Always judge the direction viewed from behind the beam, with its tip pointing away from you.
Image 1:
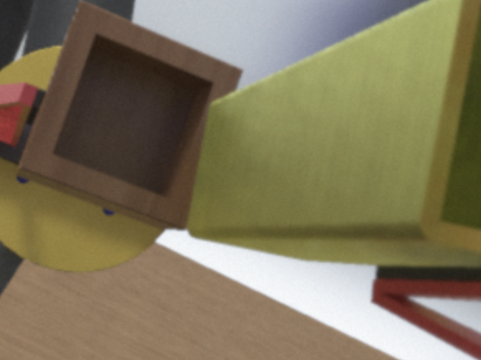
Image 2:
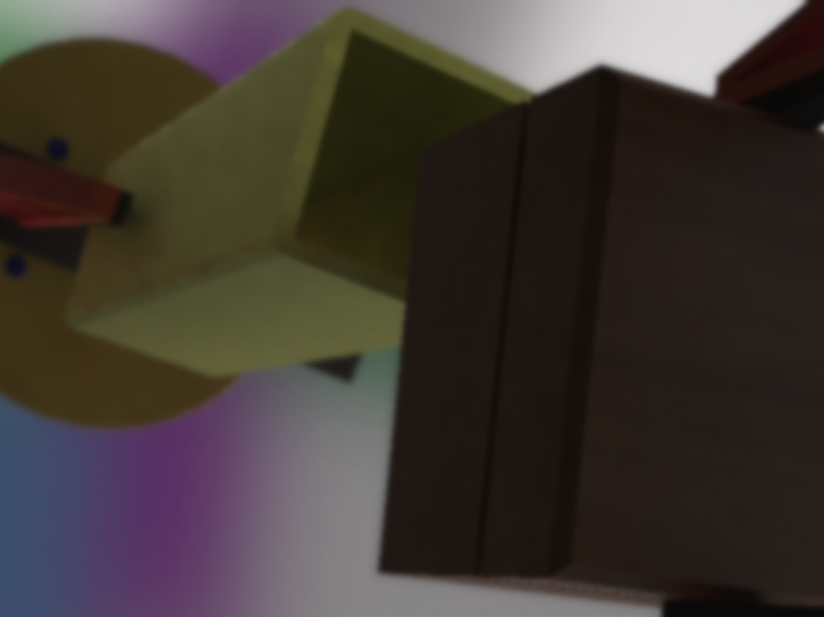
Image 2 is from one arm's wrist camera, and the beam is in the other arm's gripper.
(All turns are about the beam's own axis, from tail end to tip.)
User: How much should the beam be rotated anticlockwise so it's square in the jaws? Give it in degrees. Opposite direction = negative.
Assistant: 3

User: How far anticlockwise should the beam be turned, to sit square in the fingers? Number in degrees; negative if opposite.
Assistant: 3
